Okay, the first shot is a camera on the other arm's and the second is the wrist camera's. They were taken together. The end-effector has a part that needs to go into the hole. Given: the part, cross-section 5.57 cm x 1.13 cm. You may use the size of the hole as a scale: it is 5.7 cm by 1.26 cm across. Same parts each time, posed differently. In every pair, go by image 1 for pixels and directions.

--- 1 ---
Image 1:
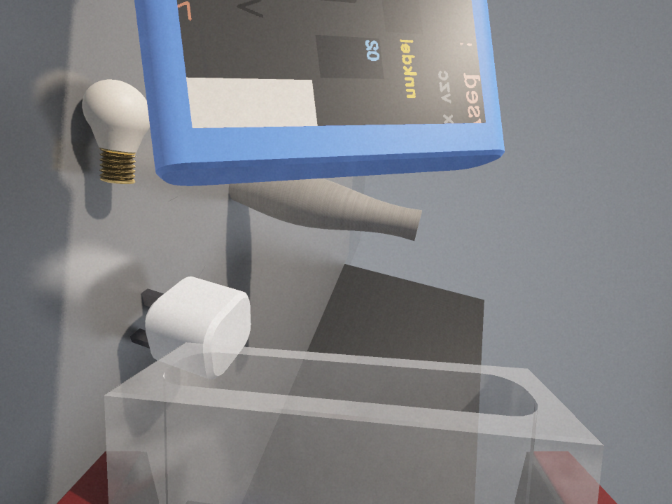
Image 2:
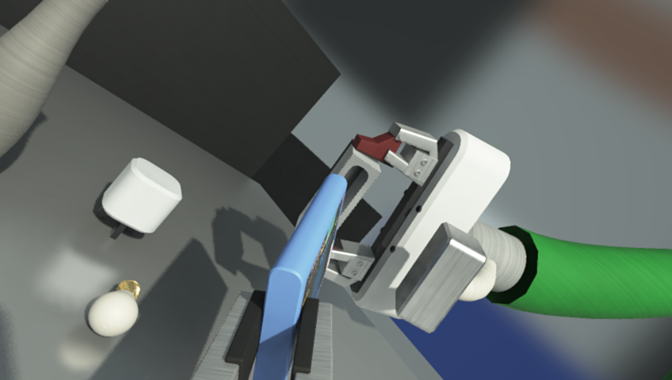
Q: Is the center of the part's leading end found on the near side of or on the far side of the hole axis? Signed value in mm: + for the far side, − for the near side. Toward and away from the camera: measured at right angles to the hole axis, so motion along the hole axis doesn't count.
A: 4

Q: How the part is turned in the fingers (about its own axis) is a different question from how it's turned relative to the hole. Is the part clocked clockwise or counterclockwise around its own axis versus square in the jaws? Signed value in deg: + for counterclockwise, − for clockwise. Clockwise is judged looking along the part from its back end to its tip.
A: -3

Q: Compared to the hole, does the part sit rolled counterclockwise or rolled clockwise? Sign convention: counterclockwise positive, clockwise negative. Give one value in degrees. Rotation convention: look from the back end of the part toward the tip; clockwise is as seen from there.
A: 23

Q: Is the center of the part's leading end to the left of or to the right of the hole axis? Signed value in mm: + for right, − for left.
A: 0

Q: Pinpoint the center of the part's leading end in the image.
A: (349, 169)

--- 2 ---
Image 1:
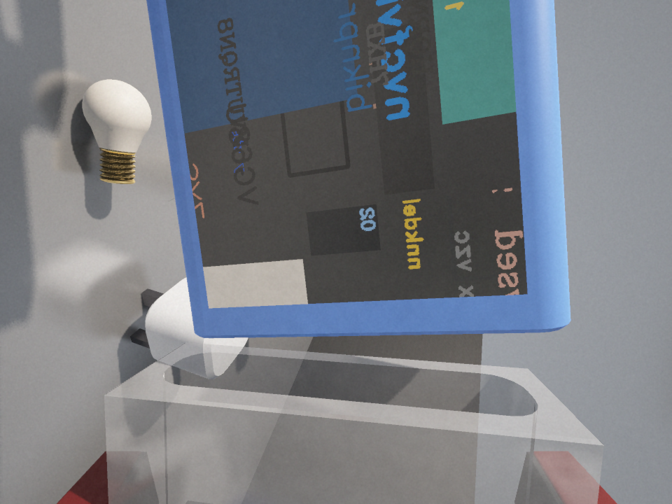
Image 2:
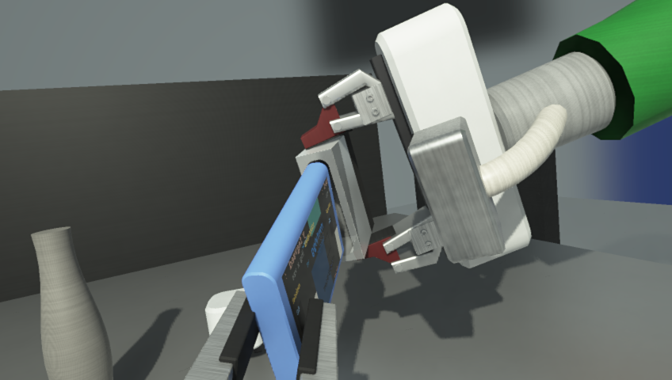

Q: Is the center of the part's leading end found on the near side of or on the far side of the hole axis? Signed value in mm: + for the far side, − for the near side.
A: 0

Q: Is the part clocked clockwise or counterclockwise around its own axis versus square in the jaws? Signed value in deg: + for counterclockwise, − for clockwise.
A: 18

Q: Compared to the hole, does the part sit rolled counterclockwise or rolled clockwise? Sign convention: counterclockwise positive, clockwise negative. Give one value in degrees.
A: -8

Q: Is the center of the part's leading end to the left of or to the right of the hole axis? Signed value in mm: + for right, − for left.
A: 3

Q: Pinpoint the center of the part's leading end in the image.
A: (359, 324)

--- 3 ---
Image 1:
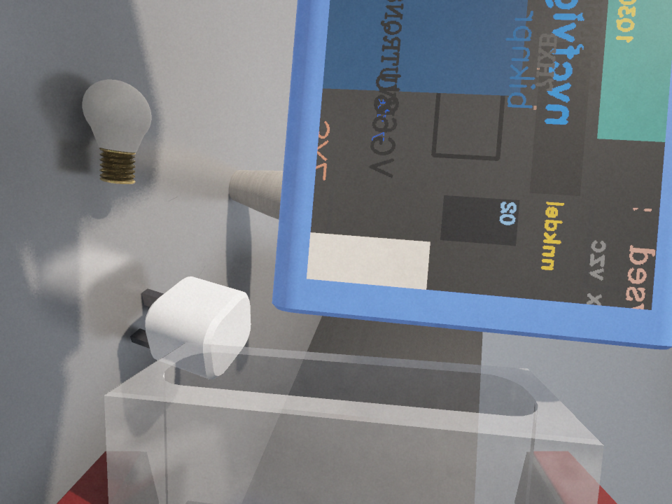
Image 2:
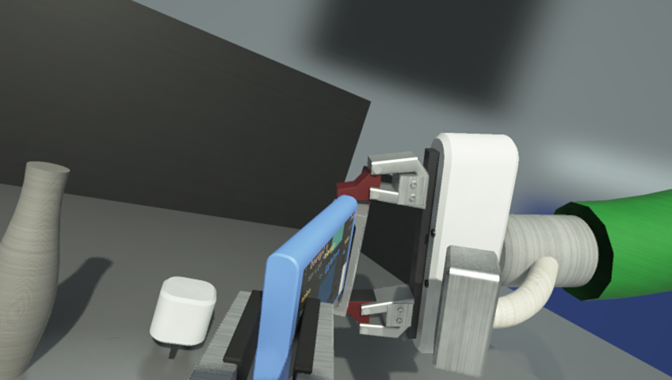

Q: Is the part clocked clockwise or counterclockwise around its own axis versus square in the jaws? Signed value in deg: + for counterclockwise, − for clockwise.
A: -1

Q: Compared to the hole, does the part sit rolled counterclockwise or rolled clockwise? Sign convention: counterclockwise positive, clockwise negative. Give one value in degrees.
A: 1

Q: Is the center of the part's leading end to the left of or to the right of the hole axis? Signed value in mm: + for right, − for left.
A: 17

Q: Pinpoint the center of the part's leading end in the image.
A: (457, 323)

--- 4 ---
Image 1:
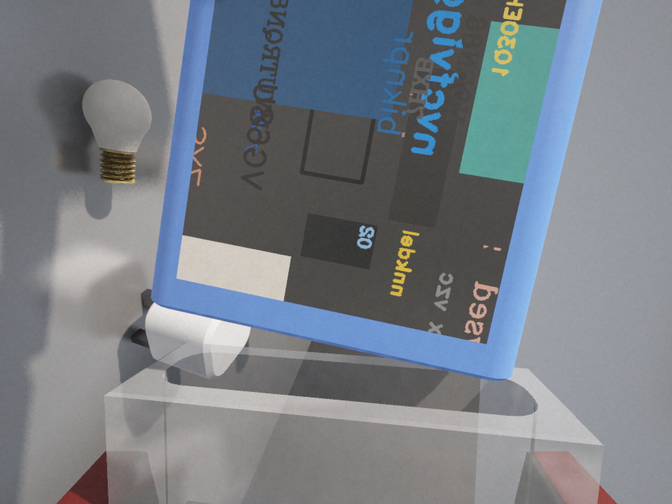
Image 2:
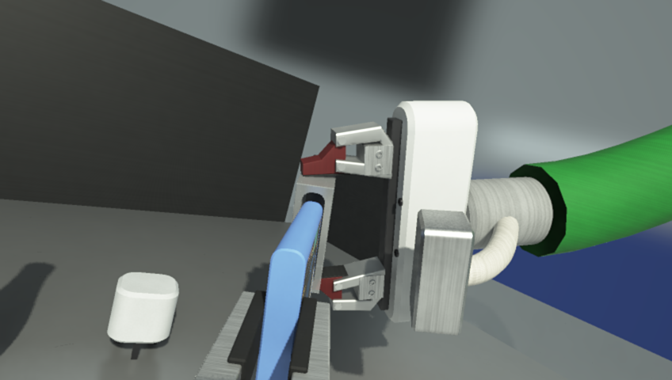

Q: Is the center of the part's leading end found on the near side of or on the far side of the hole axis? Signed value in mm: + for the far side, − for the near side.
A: 0

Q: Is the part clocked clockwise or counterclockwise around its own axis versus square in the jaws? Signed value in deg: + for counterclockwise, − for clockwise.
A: 0

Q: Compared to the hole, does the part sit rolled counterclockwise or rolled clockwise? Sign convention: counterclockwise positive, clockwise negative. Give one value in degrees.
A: 0

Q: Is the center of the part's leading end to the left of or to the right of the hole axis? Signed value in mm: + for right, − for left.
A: -3

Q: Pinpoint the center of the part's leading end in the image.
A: (324, 331)

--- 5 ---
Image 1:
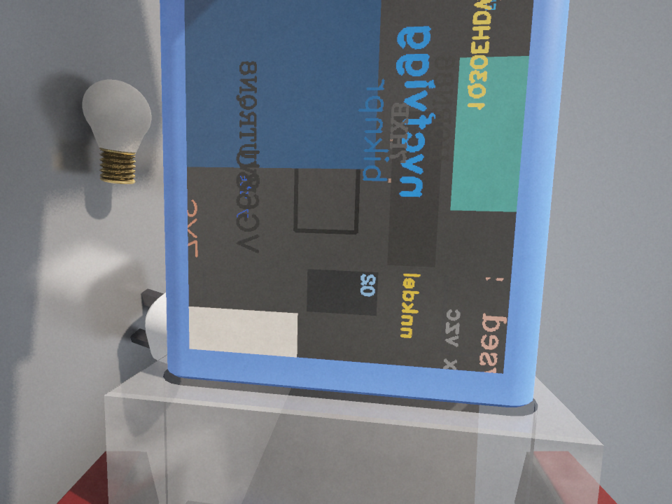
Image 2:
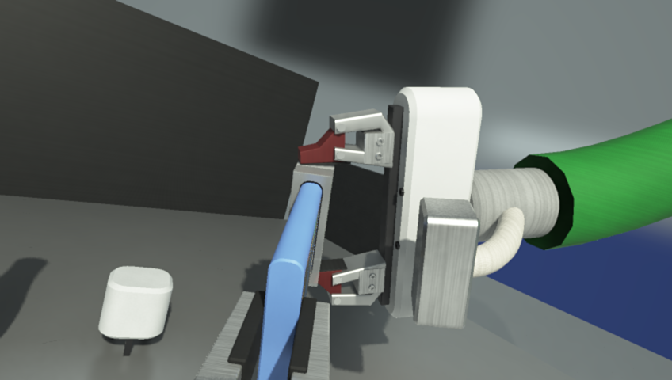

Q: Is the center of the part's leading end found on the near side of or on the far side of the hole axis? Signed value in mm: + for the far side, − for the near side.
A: 0

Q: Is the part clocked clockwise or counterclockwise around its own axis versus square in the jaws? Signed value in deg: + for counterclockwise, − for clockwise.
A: 0

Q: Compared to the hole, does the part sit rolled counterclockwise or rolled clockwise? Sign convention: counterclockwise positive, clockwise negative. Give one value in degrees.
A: 0

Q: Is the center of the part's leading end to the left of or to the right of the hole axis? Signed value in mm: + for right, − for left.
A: 0

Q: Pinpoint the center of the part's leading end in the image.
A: (341, 376)
